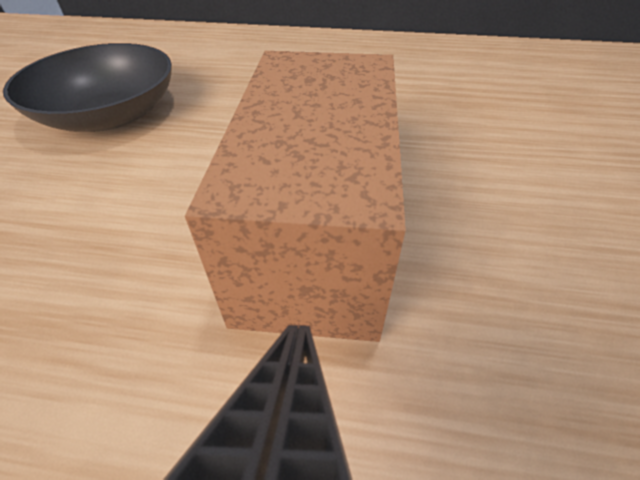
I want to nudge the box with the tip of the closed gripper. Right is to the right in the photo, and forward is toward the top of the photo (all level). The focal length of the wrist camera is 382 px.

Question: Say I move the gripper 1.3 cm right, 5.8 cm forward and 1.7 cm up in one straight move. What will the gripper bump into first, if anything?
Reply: The box

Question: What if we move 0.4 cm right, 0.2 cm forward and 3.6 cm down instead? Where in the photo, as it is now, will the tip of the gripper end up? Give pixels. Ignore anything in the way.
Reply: [312, 375]

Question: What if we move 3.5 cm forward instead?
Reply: [302, 253]
